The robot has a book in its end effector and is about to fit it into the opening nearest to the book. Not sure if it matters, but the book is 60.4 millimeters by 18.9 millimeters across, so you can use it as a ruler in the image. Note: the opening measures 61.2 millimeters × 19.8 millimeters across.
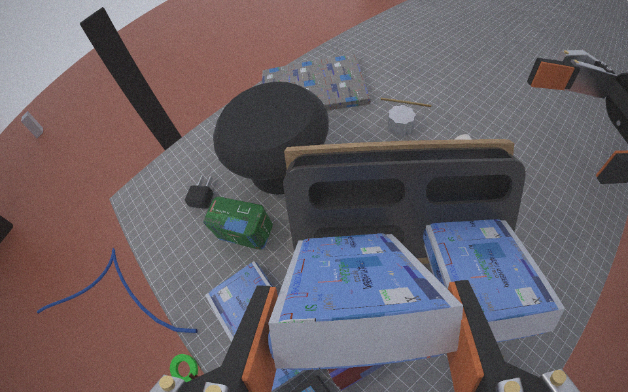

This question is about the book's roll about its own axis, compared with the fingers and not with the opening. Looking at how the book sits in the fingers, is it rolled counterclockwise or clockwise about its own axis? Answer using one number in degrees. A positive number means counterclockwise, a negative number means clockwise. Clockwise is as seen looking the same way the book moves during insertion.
1

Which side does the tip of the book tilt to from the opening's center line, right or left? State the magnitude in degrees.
left, 5°

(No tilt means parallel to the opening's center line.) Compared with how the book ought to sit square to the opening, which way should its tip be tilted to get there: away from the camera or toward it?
Toward it

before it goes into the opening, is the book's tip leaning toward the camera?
no
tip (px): (345, 250)
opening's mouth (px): (358, 238)
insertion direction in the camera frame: [0.09, -0.45, 0.89]
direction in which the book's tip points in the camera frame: [0.01, -0.09, 1.00]
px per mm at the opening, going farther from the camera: 1.2
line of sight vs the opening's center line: 34°
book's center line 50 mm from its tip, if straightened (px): (342, 307)
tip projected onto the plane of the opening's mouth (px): (346, 236)
